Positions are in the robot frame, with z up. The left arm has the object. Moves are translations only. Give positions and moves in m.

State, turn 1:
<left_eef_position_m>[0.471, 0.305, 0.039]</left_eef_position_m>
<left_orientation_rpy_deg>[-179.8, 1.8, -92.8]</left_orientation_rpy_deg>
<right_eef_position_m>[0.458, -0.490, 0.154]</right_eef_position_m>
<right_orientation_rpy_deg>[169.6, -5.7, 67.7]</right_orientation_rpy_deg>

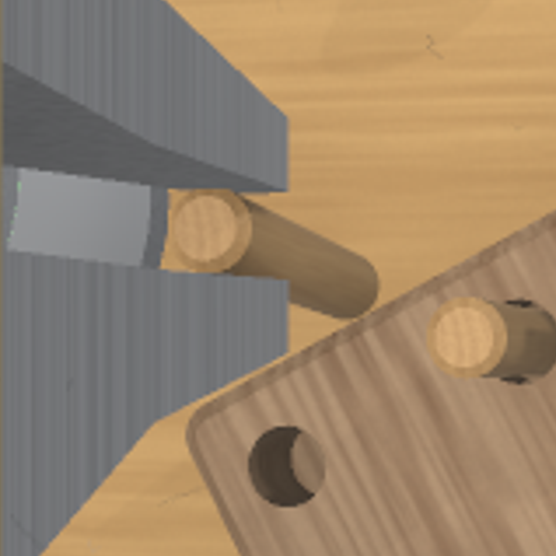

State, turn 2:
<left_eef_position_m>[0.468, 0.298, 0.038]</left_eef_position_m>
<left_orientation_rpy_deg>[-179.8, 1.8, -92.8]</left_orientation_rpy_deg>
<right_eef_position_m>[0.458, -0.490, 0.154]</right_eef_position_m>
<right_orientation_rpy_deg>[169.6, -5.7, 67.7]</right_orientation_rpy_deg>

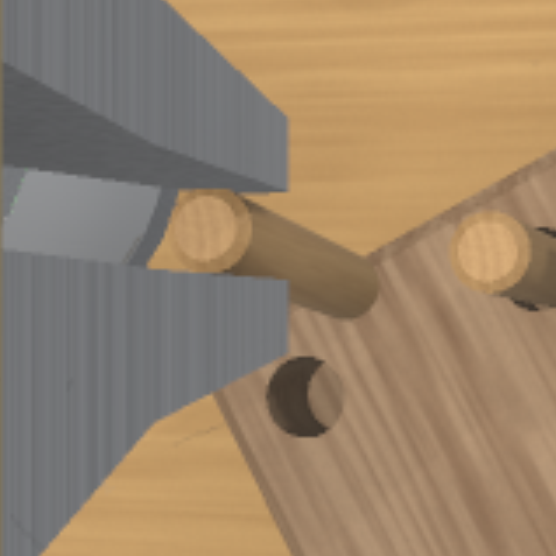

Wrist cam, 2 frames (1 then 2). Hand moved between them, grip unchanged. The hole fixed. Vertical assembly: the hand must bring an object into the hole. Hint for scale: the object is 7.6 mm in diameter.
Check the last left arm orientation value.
[-179.8, 1.8, -92.8]
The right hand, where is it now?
[0.458, -0.490, 0.154]
